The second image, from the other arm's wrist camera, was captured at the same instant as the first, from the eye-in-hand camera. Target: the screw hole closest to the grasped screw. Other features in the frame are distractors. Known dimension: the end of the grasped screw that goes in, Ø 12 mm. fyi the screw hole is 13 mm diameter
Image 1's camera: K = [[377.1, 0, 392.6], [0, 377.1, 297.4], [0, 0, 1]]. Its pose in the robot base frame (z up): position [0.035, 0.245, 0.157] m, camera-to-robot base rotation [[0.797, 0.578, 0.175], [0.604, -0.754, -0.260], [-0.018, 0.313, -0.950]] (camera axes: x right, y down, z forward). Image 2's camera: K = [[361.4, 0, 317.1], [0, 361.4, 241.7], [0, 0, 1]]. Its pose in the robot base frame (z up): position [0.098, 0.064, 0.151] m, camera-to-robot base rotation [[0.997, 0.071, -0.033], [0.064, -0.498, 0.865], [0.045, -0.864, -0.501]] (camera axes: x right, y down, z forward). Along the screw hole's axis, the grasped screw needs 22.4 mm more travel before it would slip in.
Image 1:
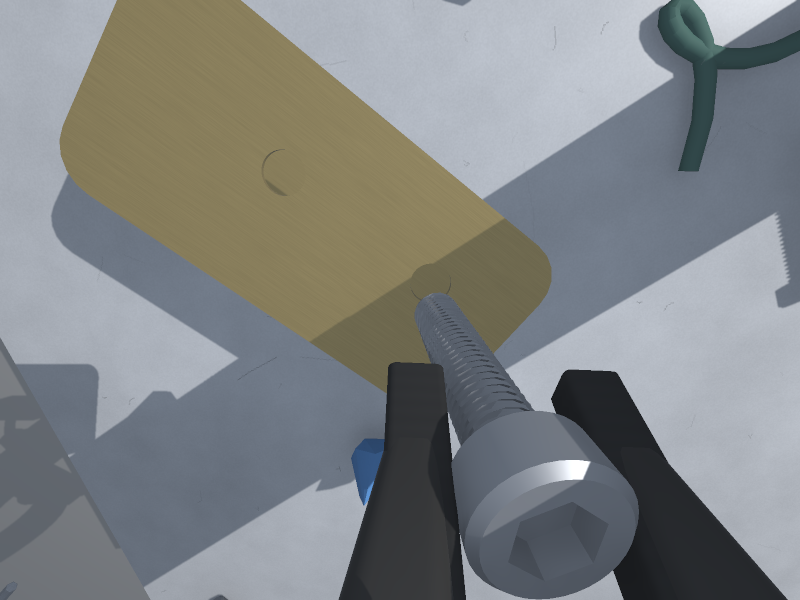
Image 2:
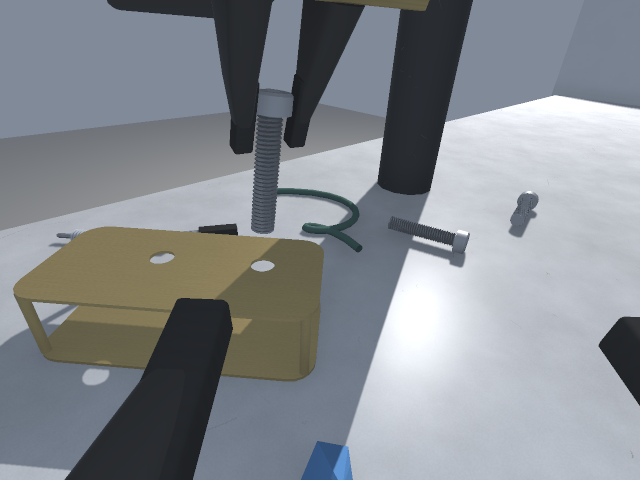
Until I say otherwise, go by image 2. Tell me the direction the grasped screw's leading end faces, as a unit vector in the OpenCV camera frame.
[-0.13, 0.88, 0.45]

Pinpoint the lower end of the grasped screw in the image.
(262, 229)

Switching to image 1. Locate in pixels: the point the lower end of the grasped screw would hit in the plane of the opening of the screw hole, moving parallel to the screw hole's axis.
(429, 288)

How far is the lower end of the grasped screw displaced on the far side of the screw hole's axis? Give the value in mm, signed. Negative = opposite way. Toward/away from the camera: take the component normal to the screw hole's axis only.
2

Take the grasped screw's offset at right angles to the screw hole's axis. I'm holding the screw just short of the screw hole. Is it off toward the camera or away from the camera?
It's off away from the camera.

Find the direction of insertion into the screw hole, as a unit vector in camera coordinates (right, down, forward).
[0.02, -0.31, 0.95]

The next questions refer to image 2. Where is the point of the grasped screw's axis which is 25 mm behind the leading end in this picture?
(265, 181)

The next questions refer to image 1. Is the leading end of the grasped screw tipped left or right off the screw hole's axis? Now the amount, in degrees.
5° left

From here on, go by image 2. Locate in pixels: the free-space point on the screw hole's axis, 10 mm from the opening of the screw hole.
(262, 248)

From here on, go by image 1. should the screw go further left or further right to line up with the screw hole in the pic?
further right

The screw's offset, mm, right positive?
-1 mm

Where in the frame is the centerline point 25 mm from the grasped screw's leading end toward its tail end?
(459, 357)

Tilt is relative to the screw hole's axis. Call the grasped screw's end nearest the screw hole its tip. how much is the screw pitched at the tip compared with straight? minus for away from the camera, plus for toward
+2°

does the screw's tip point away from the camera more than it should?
no

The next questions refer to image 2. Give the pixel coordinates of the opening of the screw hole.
(262, 264)

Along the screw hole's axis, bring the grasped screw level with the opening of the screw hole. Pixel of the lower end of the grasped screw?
(263, 266)

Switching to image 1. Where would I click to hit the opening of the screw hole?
(430, 283)

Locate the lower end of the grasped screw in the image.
(436, 313)
